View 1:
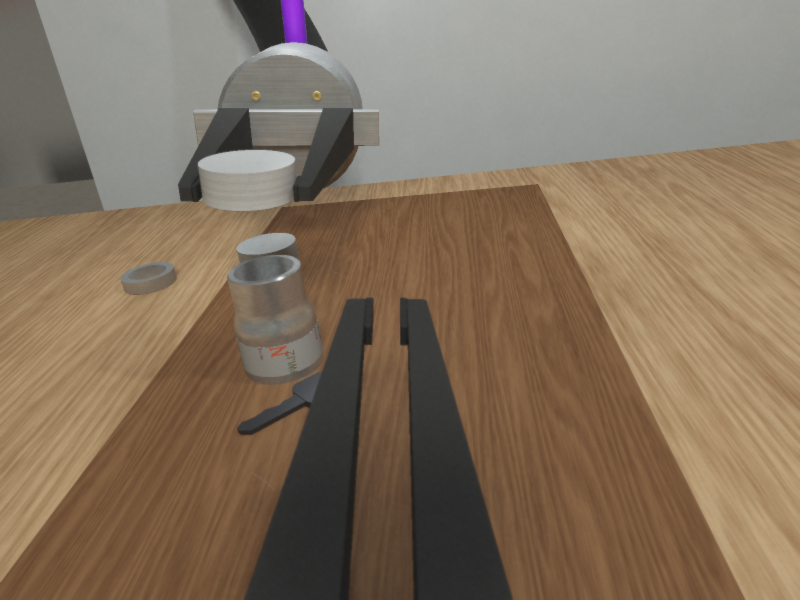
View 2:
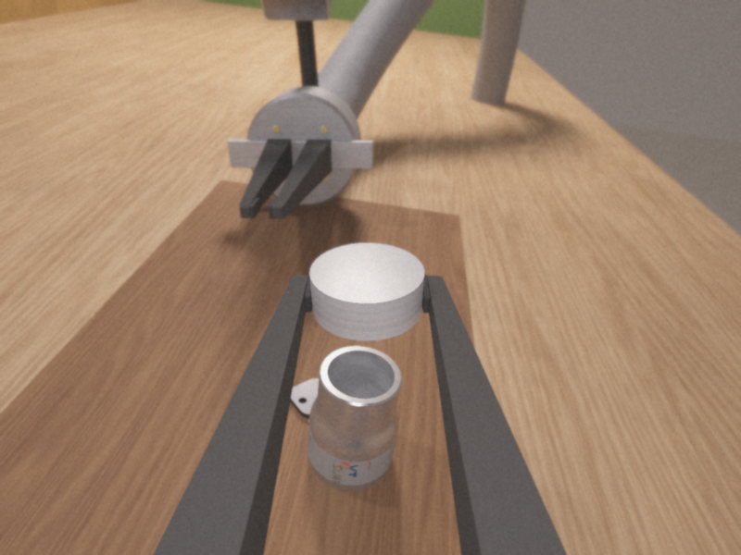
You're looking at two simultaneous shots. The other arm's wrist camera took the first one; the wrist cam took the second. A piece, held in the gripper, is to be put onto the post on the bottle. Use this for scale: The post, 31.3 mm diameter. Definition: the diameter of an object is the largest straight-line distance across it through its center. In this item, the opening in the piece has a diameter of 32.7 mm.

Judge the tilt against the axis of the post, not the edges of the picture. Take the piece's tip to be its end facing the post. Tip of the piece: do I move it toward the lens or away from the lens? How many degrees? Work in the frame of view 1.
Toward the lens, 3°
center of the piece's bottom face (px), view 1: [250, 196]
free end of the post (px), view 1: [263, 268]
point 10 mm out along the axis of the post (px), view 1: [258, 246]
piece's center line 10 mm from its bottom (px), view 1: [248, 172]
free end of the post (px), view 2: [361, 373]
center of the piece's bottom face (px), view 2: [367, 306]
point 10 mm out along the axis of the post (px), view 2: [363, 353]
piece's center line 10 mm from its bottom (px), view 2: [367, 281]
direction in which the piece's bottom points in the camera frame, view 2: [0.00, 0.85, 0.53]
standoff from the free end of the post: 31 mm
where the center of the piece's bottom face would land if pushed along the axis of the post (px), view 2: [357, 372]
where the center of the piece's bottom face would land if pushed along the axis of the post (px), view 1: [266, 268]

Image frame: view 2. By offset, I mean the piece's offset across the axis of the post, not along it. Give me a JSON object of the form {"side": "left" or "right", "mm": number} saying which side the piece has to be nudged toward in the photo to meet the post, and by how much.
{"side": "right", "mm": 1}
